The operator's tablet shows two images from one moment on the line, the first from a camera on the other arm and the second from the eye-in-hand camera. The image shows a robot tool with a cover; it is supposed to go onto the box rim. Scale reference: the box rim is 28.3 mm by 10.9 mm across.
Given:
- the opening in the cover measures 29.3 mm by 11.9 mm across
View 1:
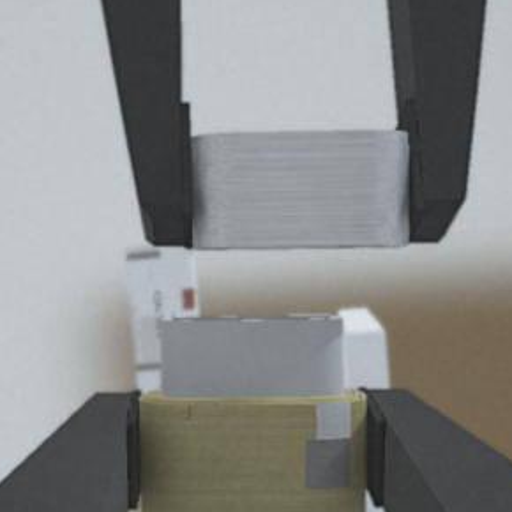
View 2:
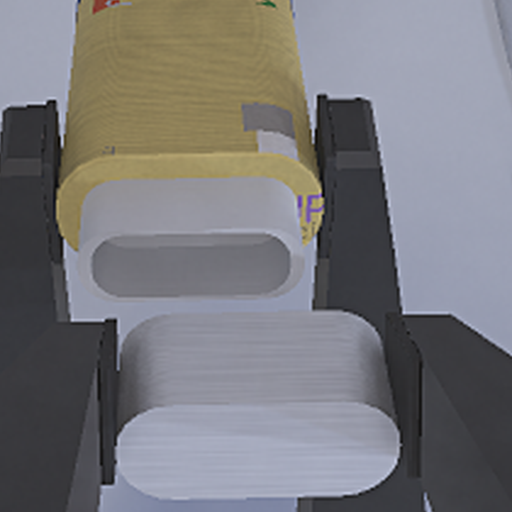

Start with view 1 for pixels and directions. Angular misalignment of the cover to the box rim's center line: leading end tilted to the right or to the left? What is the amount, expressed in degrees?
0°
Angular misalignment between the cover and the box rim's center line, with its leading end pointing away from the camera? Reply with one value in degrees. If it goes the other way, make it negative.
0
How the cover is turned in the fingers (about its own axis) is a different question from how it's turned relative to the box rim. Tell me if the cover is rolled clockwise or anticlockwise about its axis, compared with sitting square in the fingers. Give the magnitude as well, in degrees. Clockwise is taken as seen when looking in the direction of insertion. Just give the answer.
0°
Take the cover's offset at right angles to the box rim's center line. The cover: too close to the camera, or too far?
Too close
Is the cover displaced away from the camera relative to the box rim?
No
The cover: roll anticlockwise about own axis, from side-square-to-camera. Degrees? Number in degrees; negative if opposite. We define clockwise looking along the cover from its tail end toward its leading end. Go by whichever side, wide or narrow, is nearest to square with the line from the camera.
5
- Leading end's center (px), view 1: (299, 248)
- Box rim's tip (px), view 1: (251, 318)
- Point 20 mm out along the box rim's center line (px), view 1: (249, 187)
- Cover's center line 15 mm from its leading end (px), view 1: (298, 146)
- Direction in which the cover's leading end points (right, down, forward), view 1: [0.01, 1.00, 0.06]
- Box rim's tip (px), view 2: (191, 265)
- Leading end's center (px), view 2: (250, 357)
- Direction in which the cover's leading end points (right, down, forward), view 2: [-0.01, -0.58, 0.82]
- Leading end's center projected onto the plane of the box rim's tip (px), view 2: (246, 304)
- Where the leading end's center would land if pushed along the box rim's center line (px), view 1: (300, 319)
